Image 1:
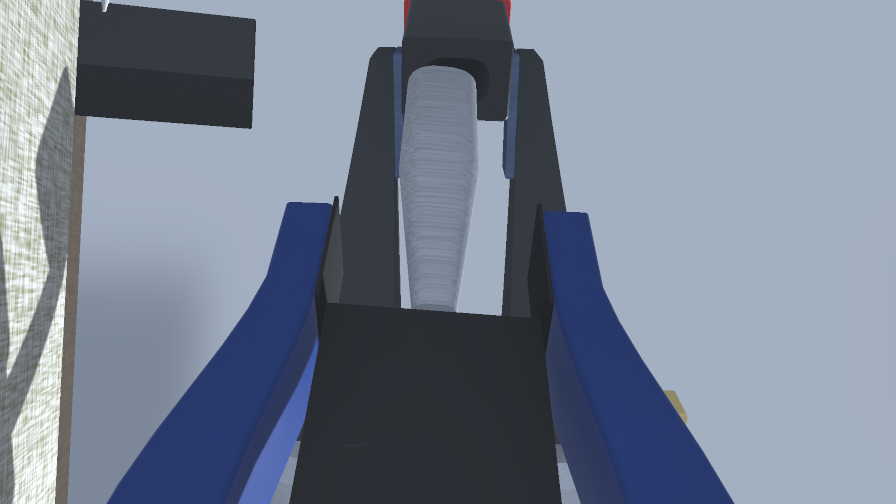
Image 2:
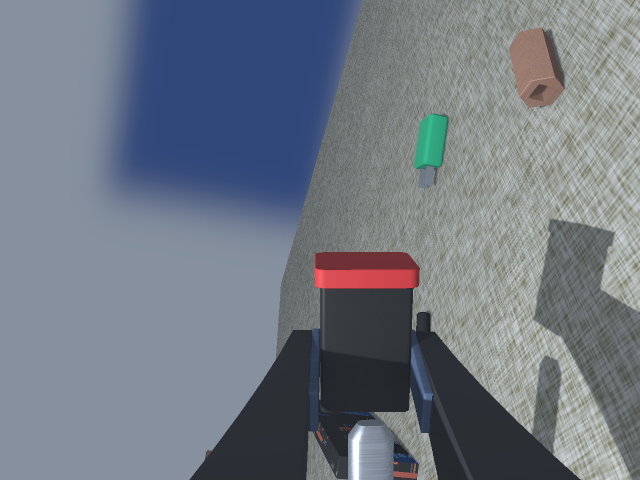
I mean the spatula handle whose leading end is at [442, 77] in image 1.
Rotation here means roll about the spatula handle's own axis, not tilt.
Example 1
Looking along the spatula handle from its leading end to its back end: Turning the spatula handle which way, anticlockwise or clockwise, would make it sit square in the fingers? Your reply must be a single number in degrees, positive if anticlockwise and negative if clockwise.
-3
